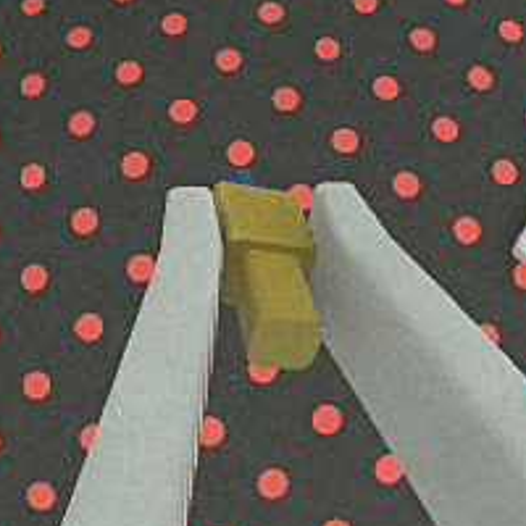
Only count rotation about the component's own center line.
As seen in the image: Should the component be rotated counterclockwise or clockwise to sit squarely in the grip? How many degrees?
11.5° counterclockwise
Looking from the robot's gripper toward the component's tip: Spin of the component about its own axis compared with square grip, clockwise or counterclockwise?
Clockwise
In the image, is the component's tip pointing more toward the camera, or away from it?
Away
